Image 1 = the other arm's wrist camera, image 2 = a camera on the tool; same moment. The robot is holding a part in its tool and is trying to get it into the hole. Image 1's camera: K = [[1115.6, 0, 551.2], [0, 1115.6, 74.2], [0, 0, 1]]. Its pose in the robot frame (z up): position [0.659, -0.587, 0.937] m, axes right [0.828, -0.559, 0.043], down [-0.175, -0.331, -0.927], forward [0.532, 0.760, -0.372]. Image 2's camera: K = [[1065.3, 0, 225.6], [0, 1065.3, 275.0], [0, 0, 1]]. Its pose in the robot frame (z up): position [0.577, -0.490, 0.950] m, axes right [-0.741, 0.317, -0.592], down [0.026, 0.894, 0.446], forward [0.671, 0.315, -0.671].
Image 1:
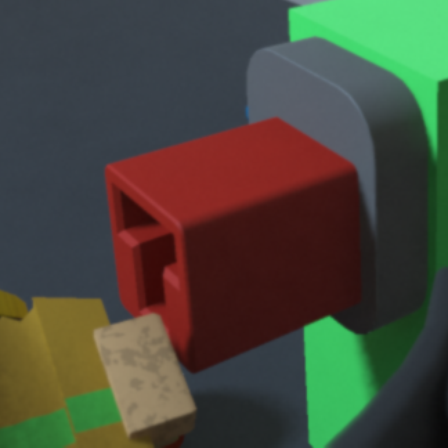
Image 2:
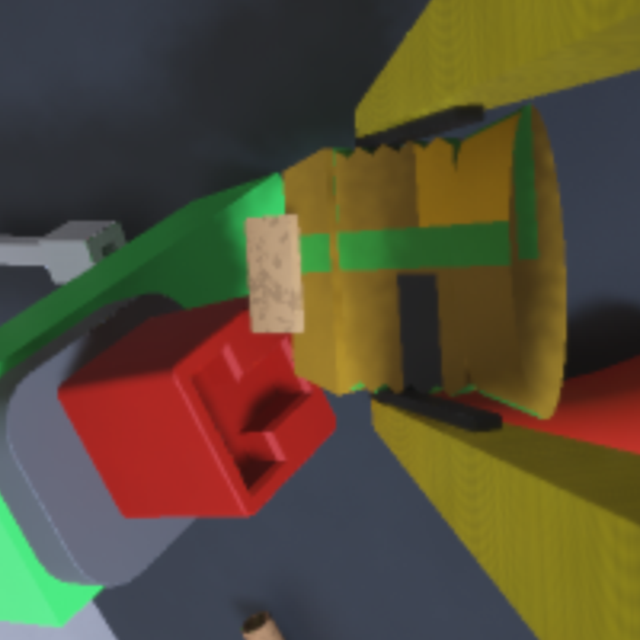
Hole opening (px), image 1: (147, 268)
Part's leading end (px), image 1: (174, 392)
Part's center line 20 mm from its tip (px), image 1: (46, 433)
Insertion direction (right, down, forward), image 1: [0.72, -0.23, 0.65]
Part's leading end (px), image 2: (282, 272)
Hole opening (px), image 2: (261, 399)
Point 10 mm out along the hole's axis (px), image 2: (303, 393)
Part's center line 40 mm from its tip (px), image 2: (484, 264)
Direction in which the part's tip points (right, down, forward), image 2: [-0.73, 0.03, 0.68]
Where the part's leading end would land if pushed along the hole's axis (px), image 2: (263, 277)
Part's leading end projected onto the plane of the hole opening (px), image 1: (201, 380)

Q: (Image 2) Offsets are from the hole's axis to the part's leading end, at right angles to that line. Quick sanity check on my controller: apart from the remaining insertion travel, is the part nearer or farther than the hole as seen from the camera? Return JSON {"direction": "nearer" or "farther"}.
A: {"direction": "farther"}

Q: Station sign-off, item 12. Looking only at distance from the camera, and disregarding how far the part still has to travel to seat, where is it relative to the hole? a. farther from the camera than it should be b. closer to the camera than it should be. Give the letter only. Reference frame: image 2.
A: a

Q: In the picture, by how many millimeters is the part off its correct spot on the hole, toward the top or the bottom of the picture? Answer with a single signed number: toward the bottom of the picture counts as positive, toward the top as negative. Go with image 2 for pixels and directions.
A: -21.3 mm

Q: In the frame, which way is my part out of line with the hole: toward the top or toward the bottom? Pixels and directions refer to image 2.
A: top

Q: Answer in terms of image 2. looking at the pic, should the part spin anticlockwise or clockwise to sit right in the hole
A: anticlockwise

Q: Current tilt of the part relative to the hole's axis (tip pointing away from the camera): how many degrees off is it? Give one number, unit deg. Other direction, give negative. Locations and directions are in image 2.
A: -3

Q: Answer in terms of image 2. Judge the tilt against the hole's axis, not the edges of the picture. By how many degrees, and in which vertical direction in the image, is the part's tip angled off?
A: 9° up

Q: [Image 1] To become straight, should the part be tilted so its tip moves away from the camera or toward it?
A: It should be tilted so its tip moves away from the camera.

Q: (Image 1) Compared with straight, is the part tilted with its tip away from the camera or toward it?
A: It's tilted with its tip toward the camera.
